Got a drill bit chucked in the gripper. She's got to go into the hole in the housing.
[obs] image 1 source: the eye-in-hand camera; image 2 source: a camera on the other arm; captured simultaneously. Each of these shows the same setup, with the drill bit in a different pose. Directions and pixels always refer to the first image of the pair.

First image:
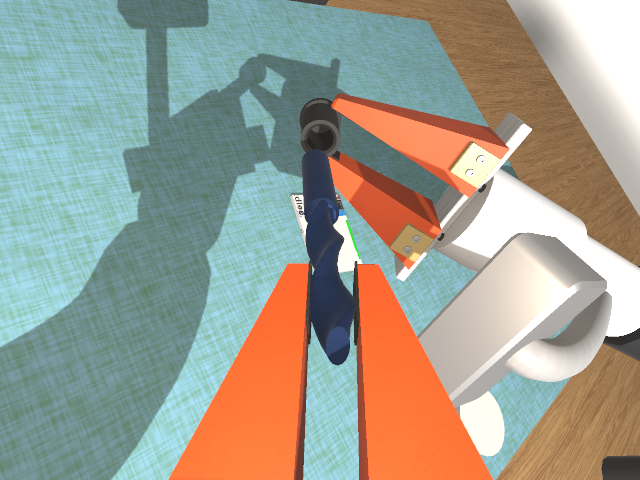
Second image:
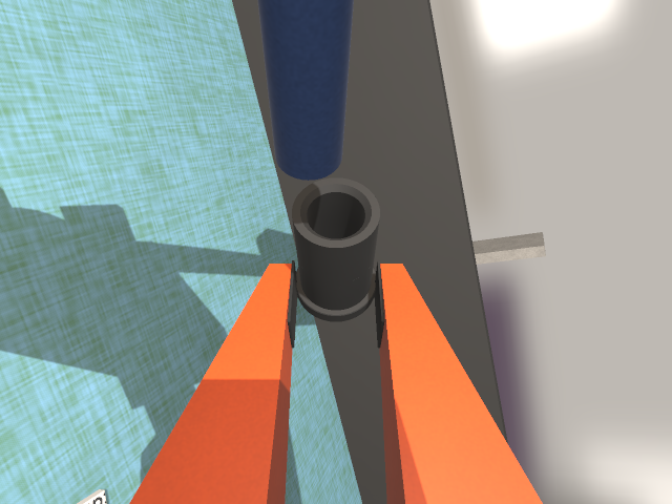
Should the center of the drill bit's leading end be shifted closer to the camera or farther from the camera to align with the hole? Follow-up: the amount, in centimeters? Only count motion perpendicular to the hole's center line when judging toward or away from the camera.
Closer, 0.44 cm

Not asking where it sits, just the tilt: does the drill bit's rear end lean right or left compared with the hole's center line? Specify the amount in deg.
Right, 3°

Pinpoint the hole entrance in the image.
(320, 139)

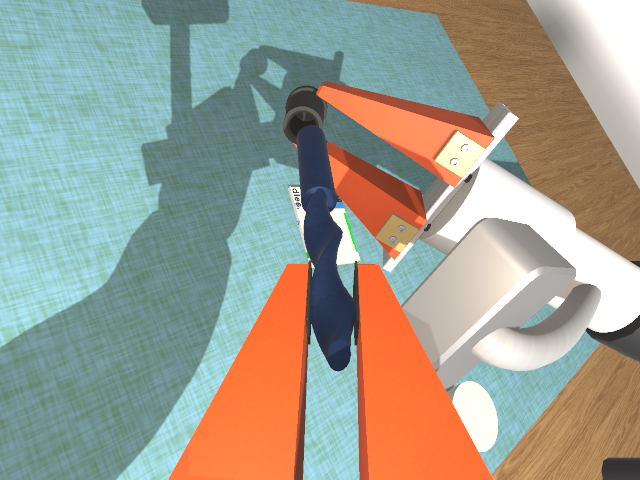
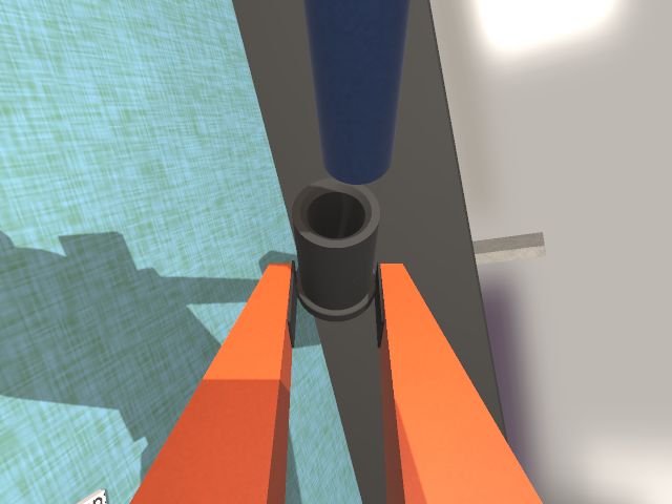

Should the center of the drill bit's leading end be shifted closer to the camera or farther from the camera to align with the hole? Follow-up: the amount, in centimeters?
Farther, 0.24 cm

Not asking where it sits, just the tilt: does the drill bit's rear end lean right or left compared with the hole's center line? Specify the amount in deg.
Right, 7°

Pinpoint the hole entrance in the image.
(302, 126)

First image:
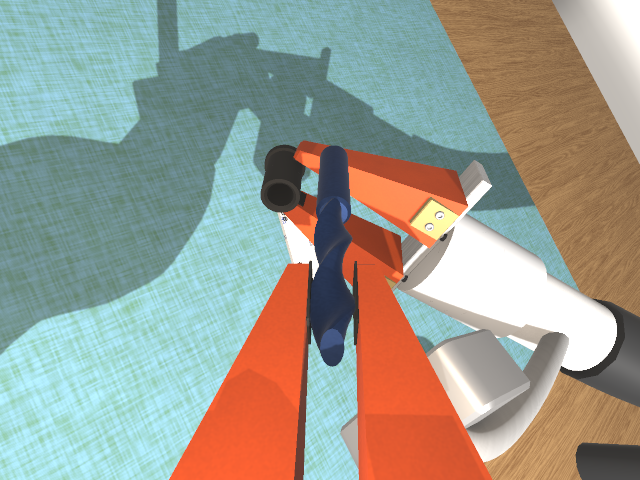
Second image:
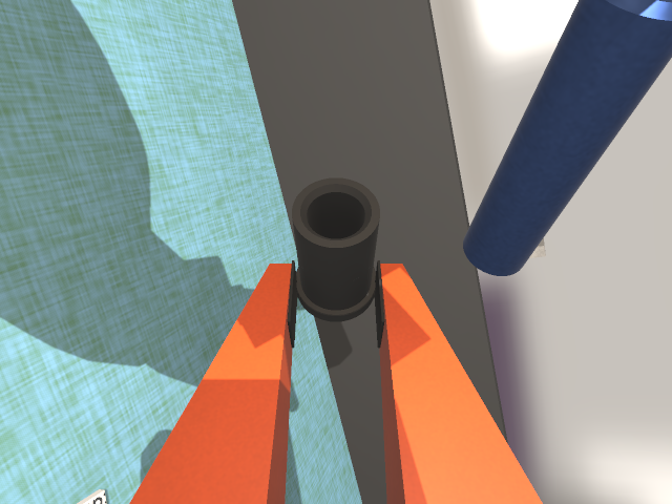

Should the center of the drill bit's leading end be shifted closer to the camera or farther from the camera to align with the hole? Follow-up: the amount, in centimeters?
Farther, 2.34 cm

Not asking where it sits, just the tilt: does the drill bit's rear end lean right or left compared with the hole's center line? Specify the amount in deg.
Left, 1°

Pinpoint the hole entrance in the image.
(280, 196)
